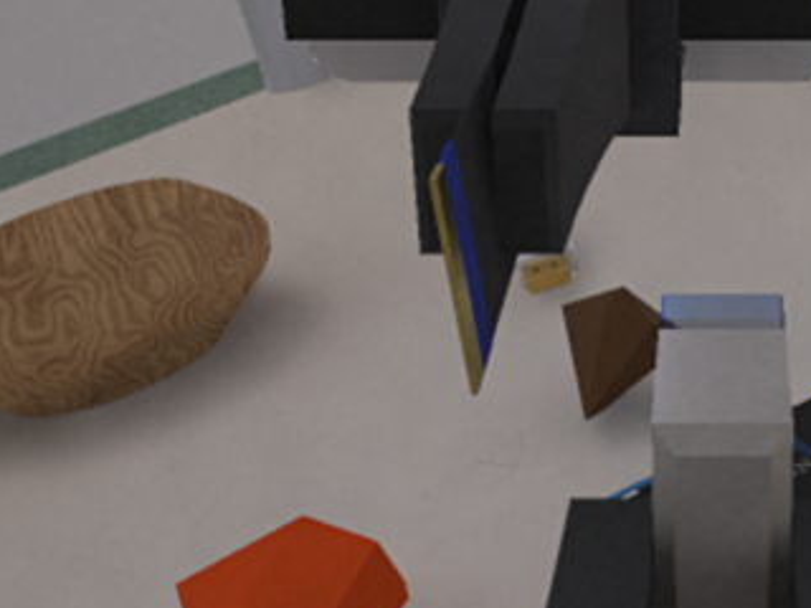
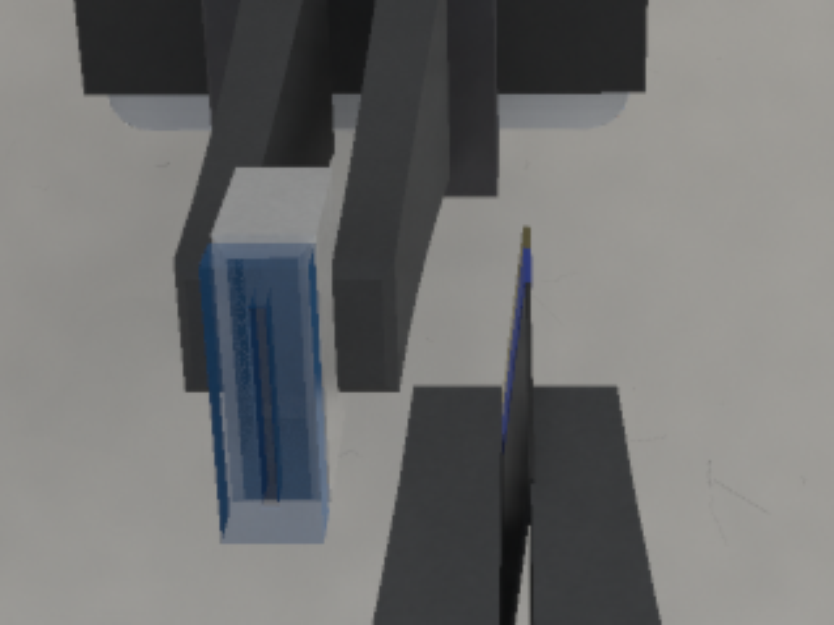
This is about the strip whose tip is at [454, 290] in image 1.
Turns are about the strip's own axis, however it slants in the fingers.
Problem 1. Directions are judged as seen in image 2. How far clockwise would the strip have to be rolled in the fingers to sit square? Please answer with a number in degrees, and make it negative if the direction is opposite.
-6
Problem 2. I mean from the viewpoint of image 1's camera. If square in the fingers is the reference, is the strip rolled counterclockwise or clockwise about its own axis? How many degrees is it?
6 degrees counterclockwise
